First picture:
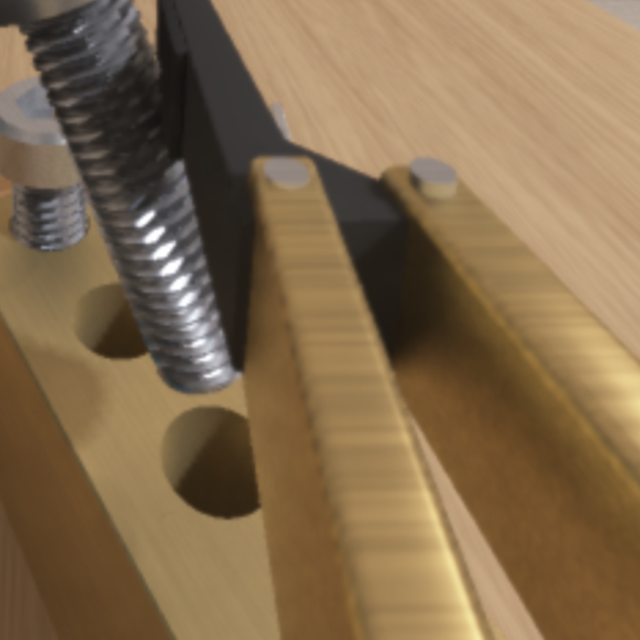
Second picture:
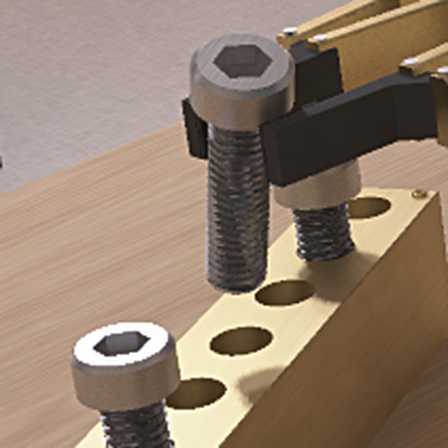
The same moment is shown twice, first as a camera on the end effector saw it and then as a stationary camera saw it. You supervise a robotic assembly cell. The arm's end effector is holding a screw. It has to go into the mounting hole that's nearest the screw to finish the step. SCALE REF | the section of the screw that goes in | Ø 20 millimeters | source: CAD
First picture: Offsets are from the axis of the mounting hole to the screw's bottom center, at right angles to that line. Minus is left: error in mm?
-3.0 mm
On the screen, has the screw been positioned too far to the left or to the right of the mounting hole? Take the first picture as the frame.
It has been positioned too far to the left.
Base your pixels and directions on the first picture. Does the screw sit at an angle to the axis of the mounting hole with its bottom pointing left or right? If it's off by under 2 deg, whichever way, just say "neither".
right
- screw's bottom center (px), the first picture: (207, 349)
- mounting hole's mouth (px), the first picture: (217, 458)
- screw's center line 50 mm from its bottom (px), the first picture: (111, 102)
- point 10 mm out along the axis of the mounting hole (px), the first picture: (220, 415)
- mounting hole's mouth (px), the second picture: (241, 341)
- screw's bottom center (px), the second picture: (236, 275)
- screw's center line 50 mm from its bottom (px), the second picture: (239, 155)
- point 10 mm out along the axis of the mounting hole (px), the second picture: (236, 313)
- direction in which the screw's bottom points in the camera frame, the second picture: [-0.05, 0.77, 0.63]
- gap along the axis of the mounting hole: 24.5 mm
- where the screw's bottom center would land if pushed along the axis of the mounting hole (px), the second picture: (246, 343)
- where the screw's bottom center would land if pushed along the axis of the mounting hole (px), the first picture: (201, 457)
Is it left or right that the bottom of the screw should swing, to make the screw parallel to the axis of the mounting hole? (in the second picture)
right
